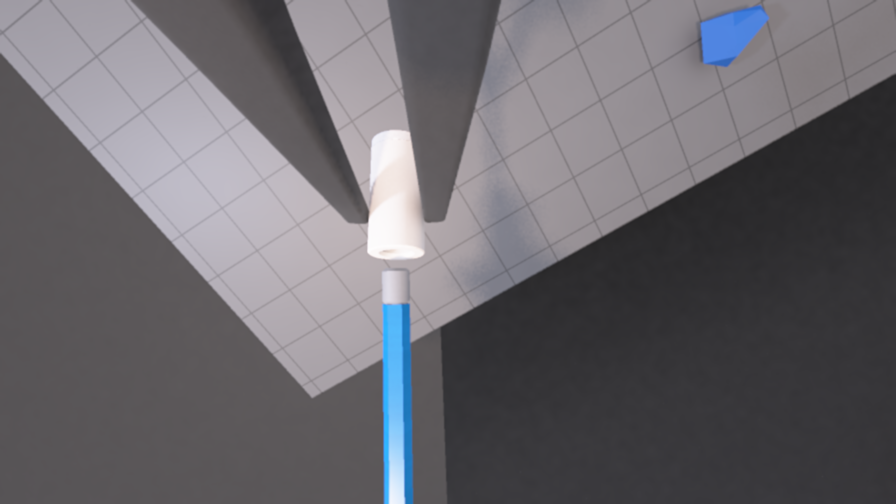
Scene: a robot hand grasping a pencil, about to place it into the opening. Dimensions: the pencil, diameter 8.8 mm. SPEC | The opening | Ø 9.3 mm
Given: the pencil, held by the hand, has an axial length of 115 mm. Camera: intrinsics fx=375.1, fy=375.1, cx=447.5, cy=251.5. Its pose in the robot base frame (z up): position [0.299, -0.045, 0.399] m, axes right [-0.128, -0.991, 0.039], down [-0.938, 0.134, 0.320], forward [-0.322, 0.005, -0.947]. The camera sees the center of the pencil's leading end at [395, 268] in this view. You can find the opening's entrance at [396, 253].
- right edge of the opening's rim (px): [411, 253]
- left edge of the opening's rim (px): [381, 253]
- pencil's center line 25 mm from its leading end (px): [396, 346]
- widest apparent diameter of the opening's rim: 29 px
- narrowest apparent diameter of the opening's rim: 7 px
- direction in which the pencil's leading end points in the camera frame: [-0.02, -1.00, 0.06]
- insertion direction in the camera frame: [-0.02, -0.97, 0.24]
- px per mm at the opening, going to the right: 3.2
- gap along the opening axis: 4 mm
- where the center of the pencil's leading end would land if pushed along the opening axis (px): [396, 255]
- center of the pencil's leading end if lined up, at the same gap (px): [396, 266]
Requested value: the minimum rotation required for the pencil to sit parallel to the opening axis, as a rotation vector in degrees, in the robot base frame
[1, 10, -1]
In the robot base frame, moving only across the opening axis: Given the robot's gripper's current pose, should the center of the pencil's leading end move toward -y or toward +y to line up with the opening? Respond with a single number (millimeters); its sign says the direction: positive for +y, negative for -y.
-1
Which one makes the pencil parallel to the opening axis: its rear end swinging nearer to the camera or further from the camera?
nearer
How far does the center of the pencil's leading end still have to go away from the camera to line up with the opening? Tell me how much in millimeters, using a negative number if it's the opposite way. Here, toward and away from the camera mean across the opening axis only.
-3
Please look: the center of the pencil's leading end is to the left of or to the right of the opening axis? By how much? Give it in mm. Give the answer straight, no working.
0 mm
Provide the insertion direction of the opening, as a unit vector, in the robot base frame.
[0.83, -0.11, -0.54]
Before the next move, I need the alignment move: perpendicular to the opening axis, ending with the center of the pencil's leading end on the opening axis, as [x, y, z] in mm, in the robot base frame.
[1.7, -0.7, 2.7]
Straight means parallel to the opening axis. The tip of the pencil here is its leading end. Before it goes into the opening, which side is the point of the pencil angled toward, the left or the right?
It's angled toward the left.
